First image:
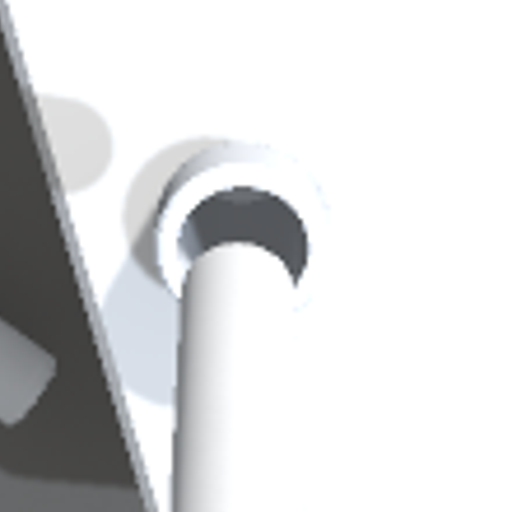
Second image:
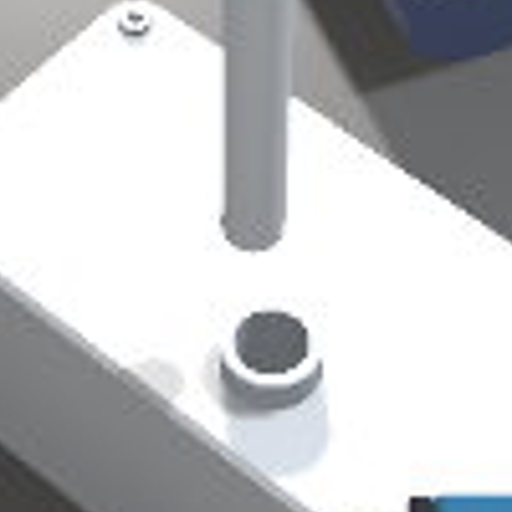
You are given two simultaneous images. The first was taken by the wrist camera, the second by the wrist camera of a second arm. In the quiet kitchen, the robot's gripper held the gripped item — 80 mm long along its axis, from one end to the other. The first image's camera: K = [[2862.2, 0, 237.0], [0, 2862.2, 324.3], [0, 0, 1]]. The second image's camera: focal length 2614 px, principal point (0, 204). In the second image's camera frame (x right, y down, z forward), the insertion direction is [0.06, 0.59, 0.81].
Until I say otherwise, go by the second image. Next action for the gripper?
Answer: Shift the gripped item 2.8 mm right and 3.1 mm closer to the camera. Then slide it straight in.
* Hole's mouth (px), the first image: (242, 249)
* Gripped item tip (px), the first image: (237, 296)
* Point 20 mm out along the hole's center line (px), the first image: (243, 343)
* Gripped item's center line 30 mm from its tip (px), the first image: (237, 471)
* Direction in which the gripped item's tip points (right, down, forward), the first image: [0.00, -0.36, 0.93]
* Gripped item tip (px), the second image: (253, 226)
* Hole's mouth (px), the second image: (271, 342)
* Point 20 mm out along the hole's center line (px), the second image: (274, 255)
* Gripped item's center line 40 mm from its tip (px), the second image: (258, 21)
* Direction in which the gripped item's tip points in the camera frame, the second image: [0.06, 0.59, 0.81]
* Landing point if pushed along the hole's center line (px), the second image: (250, 321)
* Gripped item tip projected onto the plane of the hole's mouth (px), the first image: (237, 198)
